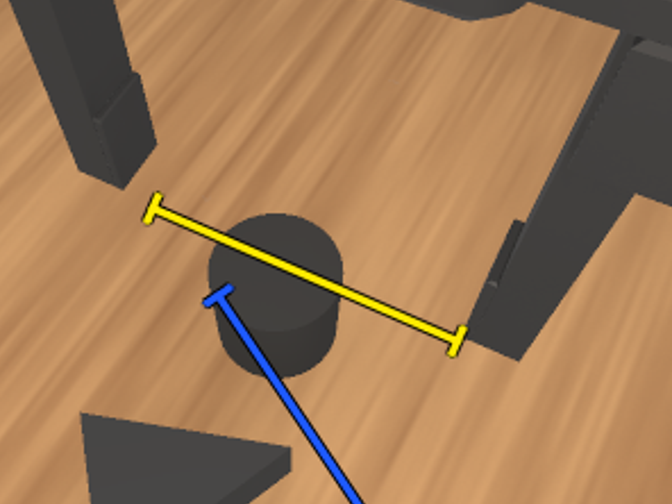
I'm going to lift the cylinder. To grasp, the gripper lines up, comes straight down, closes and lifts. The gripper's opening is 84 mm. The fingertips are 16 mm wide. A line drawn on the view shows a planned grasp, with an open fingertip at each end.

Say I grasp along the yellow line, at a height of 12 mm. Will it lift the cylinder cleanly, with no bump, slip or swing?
Yes.
